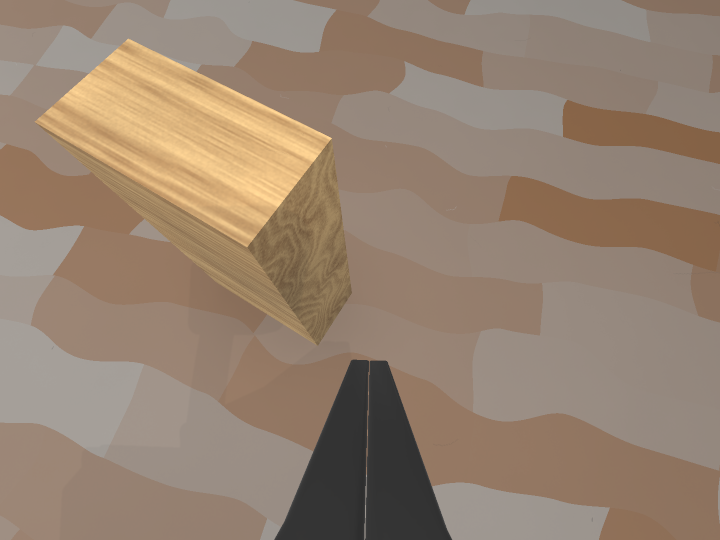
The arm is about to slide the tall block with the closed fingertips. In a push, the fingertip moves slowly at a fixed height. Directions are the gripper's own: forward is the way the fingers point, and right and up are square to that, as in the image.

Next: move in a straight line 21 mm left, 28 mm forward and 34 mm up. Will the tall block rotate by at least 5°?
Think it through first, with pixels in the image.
The push goes from [369, 372] to [319, 255].
In the image, it goes mostly up.
The center of mass is at [251, 239]. Projected to the push's height, it's at [259, 251].
The push's line passes right of the center of mass.
Pushing up, right of the center of mass, turns it counterclockwise.
Answer: Yes
